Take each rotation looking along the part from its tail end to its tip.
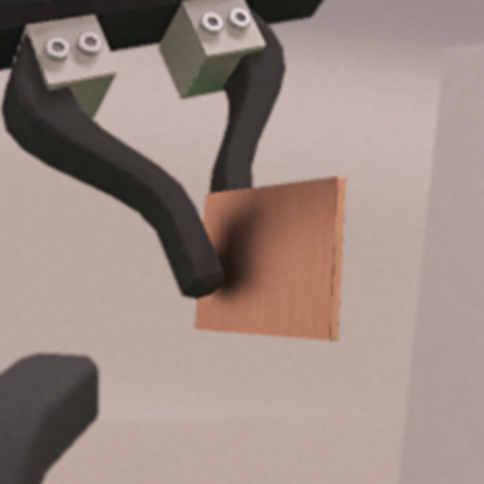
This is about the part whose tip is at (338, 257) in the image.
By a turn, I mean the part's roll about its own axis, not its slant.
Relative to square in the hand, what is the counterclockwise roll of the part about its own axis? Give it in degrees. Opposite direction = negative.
+19.6
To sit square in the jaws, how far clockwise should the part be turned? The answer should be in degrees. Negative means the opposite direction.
+19.6
